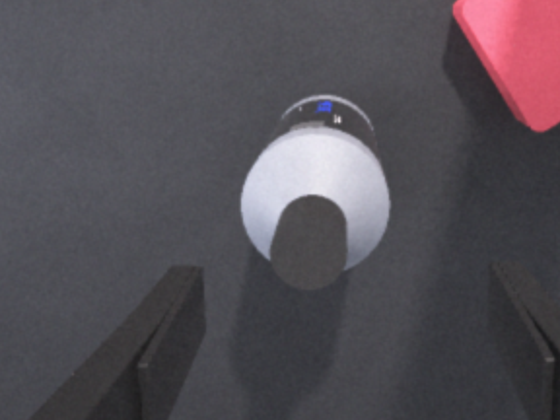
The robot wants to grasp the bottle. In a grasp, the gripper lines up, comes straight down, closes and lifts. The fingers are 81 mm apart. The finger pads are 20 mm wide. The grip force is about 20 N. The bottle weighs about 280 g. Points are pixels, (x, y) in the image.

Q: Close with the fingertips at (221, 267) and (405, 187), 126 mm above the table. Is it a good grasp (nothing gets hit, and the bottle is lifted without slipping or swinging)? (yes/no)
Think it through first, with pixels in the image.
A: Way in: clear.
The fingers overlap it by 22 mm from their tips.
Width at the pads: 27 mm
Once gripped, the pads press on it head-on.
Weight: about 280 g
Center of mass: (320, 175), 1 mm horizontally from the middle of where it's gripped
The pads can hold that.
Answer: yes
